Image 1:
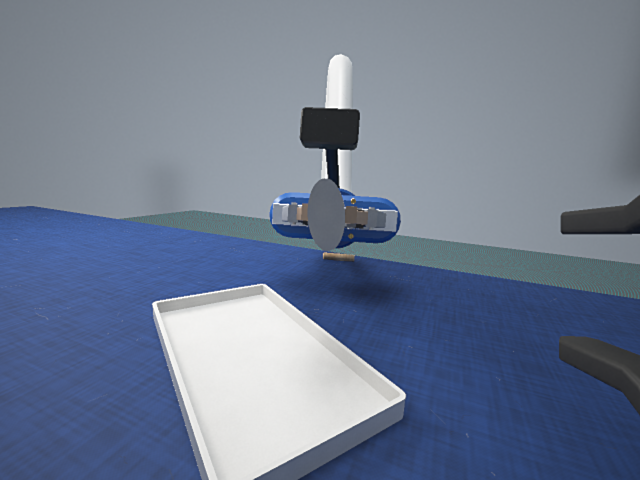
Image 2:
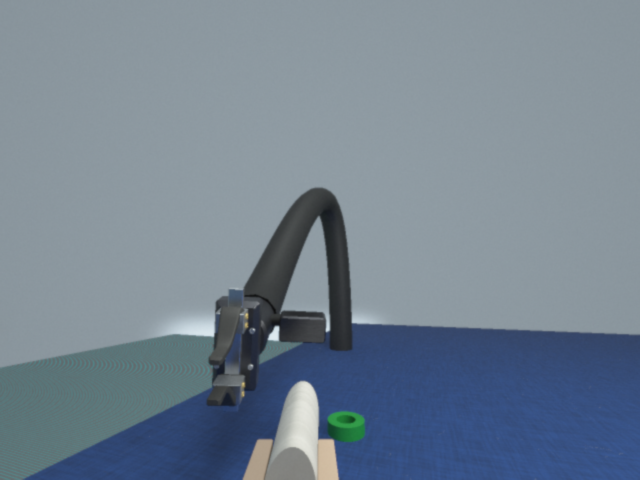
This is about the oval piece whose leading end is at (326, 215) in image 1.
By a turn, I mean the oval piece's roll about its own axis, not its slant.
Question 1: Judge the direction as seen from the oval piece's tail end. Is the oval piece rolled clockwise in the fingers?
Yes
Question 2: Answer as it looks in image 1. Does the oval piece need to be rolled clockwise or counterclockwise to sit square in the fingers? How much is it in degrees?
Clockwise, 6°
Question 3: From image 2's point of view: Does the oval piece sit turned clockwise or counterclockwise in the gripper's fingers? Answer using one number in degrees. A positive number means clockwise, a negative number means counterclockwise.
6
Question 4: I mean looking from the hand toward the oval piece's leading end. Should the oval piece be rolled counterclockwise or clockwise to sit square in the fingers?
Counterclockwise
